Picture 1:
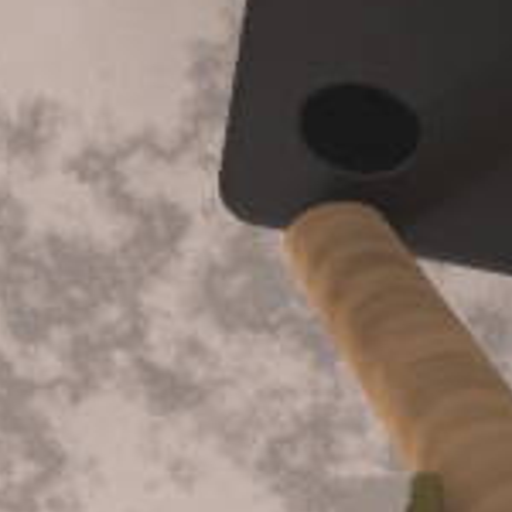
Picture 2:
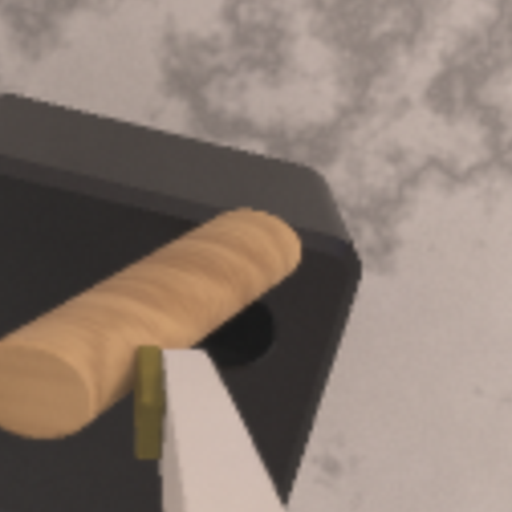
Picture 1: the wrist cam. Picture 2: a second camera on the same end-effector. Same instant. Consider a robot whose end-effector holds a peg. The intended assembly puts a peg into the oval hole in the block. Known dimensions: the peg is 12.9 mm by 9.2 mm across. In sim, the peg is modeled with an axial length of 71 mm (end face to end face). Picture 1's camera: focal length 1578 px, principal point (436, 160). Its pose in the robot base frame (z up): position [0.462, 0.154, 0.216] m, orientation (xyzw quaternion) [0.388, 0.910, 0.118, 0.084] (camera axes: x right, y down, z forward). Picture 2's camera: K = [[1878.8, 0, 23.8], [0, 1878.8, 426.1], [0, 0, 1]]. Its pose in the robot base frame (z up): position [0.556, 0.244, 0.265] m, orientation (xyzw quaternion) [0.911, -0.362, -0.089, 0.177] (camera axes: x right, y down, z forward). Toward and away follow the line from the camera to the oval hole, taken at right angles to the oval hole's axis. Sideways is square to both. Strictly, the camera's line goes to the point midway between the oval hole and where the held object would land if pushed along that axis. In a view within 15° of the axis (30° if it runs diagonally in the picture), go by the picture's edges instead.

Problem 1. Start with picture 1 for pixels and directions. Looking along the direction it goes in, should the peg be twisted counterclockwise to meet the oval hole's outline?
No.
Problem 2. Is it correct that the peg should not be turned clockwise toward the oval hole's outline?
No
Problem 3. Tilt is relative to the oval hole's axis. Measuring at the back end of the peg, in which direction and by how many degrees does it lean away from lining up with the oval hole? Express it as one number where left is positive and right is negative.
-22°
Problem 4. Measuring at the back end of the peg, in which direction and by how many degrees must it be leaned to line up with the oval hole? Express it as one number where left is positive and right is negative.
+22°
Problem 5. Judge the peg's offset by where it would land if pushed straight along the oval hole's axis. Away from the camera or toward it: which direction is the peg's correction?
Toward the camera.
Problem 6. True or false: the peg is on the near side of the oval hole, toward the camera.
False
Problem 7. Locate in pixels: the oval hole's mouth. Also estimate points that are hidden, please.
(358, 130)
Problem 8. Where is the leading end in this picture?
(335, 237)
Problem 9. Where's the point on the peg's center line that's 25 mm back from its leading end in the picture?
(395, 327)
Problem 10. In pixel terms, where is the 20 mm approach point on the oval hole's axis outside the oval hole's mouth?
(338, 180)
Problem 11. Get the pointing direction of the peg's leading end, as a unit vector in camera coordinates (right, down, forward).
[-0.31, -0.34, 0.89]
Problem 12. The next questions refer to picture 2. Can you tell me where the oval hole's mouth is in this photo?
(220, 328)
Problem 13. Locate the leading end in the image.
(251, 246)
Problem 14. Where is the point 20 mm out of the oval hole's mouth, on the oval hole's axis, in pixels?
(230, 385)
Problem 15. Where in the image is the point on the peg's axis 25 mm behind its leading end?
(188, 287)
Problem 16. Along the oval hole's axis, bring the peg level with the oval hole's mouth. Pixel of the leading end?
(249, 238)
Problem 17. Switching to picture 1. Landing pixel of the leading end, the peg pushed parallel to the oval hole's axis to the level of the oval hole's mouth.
(338, 228)
